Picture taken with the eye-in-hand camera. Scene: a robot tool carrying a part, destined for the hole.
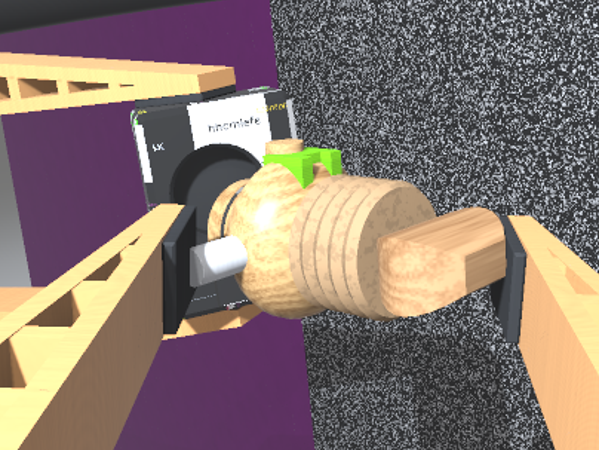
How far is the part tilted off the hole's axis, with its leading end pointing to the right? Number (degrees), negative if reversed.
-32.0

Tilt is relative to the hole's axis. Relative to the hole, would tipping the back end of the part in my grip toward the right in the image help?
No

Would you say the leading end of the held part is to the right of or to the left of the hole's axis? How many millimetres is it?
Right, 0.5 mm

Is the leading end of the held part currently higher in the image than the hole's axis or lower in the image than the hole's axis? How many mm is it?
Lower, 2.2 mm

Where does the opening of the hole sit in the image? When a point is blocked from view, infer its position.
[220, 192]

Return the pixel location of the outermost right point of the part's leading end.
[276, 219]

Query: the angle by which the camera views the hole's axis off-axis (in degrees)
11.6°

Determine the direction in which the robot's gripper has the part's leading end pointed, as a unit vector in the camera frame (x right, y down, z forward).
[-0.78, -0.06, 0.63]

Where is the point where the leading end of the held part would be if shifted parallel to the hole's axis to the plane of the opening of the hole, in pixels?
[222, 201]

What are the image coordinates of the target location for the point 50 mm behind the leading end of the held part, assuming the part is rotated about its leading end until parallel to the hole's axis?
[294, 285]
